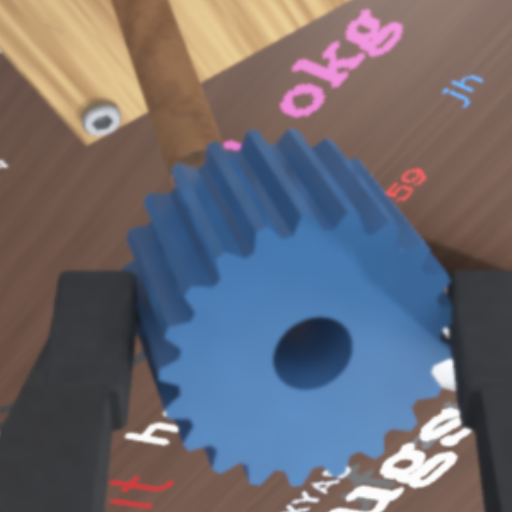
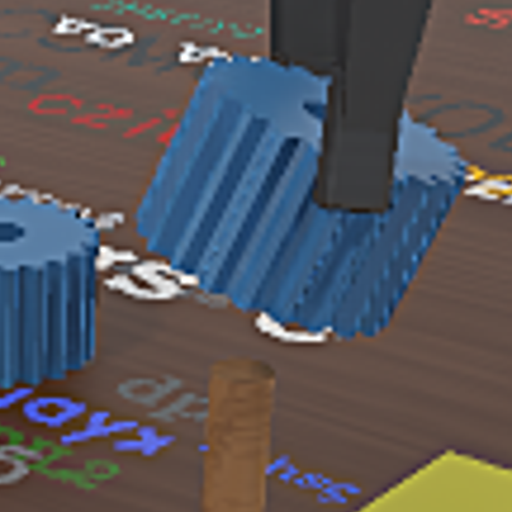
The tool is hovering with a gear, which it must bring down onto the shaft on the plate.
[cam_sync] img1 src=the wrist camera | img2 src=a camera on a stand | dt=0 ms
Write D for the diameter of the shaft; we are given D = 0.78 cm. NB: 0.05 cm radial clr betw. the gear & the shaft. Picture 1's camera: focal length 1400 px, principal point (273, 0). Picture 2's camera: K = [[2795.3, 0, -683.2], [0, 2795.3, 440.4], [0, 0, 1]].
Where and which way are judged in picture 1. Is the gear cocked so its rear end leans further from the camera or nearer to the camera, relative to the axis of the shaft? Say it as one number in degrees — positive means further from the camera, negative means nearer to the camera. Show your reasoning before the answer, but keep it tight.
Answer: If it were straight, the gear would be seen about 53° from end-on
It's seen about 33° from end-on
Its rear end leans 53 - 33 = 20° nearer to the camera, so its leading end points further from the camera
Final answer: -20

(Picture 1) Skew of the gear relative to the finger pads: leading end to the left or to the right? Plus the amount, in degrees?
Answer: 16 degrees left
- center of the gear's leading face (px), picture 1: (258, 255)
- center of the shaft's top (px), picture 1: (200, 171)
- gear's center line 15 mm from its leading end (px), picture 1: (296, 323)
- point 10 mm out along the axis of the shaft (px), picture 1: (222, 231)
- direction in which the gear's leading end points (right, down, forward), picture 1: [-0.28, -0.32, 0.91]
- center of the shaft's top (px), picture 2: (242, 371)
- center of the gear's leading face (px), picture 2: (259, 268)
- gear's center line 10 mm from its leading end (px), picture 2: (296, 198)
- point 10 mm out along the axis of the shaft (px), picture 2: (247, 299)
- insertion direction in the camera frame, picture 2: [0.08, 0.89, 0.44]
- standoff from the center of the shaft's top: 15.4 mm
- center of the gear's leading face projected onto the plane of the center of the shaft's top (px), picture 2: (251, 381)
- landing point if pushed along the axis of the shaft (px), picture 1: (223, 162)

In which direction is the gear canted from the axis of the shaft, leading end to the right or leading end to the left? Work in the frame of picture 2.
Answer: left

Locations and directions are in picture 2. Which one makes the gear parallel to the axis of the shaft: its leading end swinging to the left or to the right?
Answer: right

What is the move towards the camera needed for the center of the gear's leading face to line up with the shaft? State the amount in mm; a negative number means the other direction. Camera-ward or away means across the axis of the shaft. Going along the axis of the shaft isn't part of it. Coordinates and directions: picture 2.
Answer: -2.9

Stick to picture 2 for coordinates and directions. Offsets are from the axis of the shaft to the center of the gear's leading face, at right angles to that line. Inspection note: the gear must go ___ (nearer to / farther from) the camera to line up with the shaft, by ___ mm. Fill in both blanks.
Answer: Farther from, 2.9 mm
